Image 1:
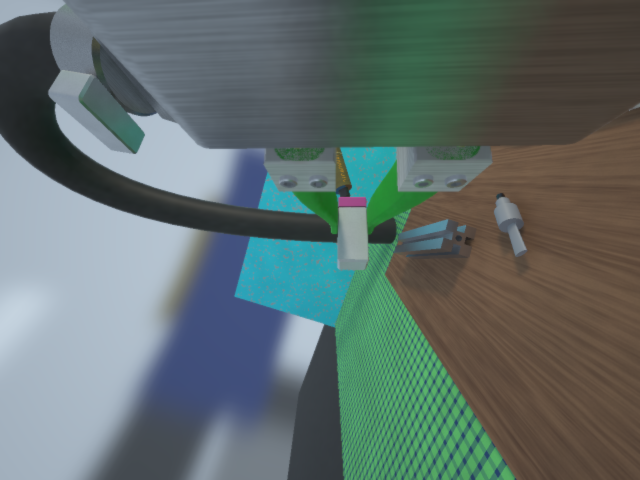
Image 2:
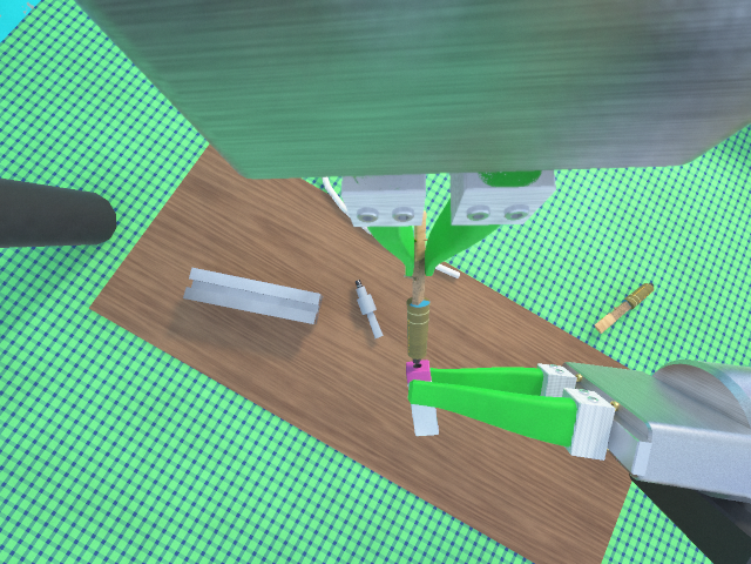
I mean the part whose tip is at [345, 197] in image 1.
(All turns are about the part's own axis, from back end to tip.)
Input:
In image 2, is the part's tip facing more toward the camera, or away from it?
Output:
Away

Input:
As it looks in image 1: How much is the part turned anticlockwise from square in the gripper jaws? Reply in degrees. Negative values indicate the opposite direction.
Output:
25.1
